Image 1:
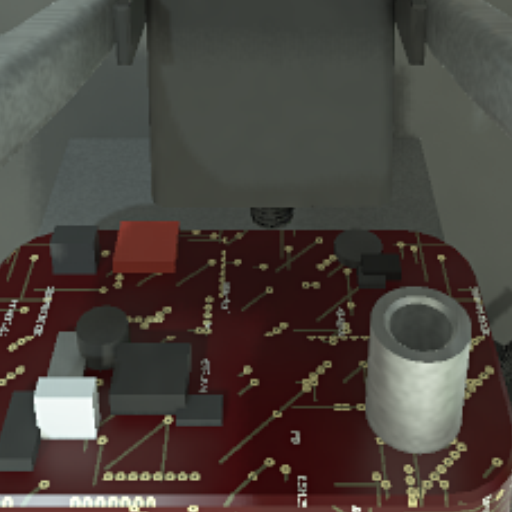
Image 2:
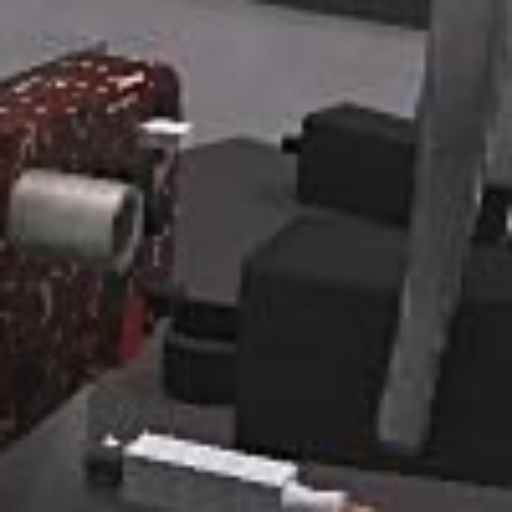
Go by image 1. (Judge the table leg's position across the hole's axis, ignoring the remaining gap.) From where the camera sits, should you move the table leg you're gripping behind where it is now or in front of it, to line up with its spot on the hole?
In front
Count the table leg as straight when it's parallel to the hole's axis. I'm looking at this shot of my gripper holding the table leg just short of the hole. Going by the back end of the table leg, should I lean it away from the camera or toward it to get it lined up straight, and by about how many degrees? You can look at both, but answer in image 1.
Away from the camera, 2°
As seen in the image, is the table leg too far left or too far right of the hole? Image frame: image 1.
Too far left
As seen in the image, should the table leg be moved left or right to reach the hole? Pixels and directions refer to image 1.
Right
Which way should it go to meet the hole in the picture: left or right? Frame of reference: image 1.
Right
